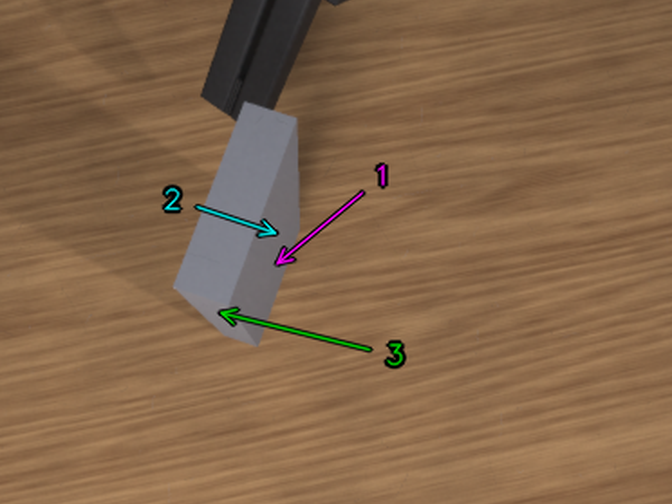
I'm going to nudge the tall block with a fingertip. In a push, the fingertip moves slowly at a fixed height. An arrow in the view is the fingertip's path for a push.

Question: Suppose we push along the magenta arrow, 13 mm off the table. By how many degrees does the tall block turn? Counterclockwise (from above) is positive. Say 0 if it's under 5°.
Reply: 14
